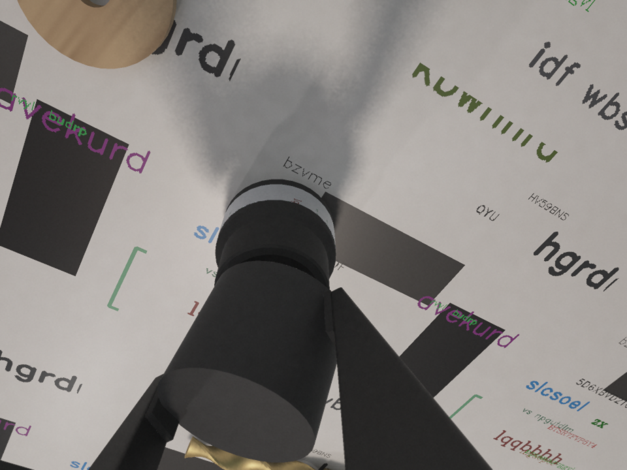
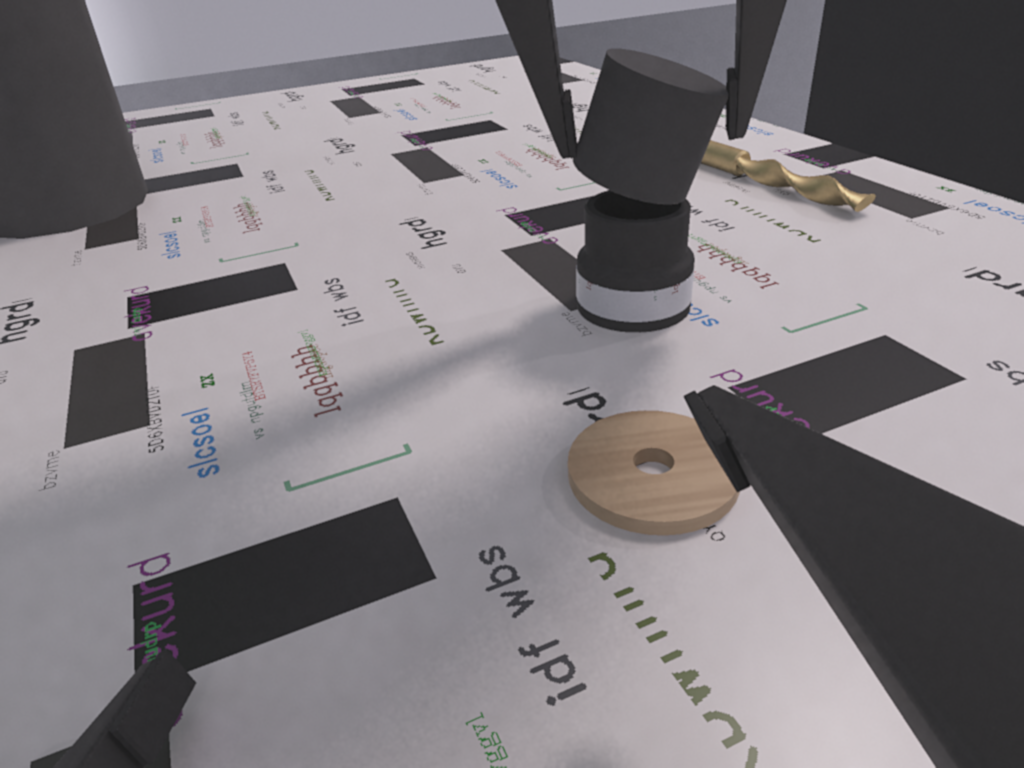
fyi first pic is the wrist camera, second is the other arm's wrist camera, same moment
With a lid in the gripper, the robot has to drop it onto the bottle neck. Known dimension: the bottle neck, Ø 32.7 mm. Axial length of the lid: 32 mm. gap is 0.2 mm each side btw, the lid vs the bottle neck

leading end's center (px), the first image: x=279, y=310
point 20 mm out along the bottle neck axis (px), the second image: x=639, y=138

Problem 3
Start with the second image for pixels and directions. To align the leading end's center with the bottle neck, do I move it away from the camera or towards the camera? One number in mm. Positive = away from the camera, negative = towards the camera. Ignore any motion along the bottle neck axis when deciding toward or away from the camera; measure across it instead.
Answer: -0.6

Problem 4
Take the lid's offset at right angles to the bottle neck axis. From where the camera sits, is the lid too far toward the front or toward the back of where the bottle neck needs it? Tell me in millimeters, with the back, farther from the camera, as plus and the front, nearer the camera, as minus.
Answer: +0.6 mm
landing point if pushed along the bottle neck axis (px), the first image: x=281, y=292
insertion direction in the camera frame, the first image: [-0.01, -0.53, 0.85]
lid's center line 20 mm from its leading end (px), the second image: x=653, y=112
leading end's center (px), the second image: x=629, y=177
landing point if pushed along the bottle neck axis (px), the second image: x=628, y=202
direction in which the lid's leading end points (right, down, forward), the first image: [0.26, -0.63, 0.73]
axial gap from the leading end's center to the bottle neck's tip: 8.0 mm
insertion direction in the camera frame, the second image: [0.06, 0.83, 0.56]
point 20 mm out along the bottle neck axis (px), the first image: x=266, y=344
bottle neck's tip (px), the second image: x=637, y=203
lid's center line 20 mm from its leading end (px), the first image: x=253, y=373

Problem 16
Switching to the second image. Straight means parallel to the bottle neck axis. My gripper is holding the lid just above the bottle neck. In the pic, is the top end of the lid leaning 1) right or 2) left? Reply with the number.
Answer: 1

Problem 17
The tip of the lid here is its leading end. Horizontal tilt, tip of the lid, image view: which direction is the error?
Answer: Left
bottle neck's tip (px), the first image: x=271, y=293
